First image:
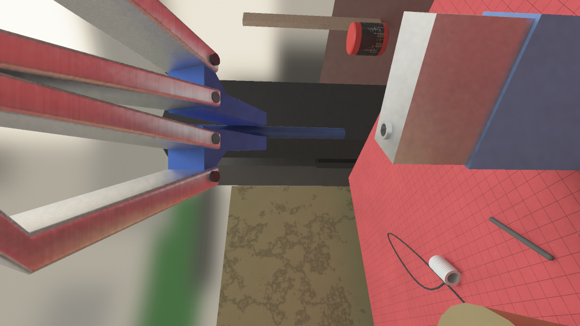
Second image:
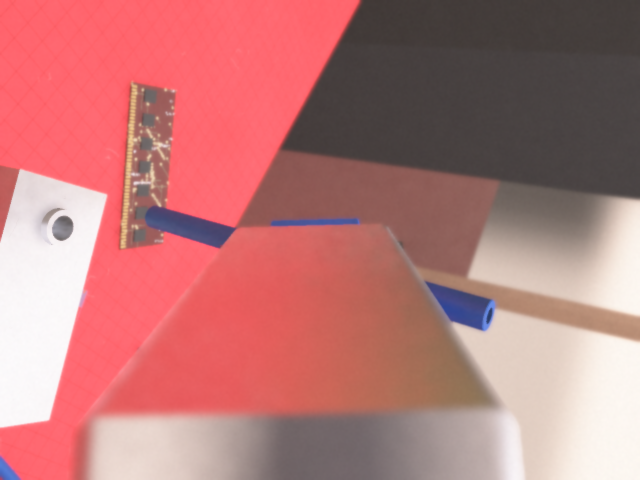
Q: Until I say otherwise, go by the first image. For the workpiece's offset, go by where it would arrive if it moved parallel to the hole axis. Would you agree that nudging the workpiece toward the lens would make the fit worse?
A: No
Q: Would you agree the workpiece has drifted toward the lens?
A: No
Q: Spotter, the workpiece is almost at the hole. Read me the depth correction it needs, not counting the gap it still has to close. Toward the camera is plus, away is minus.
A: +16.5 mm
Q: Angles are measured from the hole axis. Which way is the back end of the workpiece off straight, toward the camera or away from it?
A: Toward the camera, by 7°.
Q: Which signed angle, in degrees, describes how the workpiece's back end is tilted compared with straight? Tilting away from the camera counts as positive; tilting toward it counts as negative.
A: -7°
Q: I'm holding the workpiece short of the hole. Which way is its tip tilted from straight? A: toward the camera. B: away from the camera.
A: B
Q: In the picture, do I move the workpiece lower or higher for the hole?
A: Move it higher in the picture.
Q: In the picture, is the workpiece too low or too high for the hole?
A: It's too low in the picture.
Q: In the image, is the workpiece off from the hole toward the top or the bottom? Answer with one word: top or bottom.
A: bottom
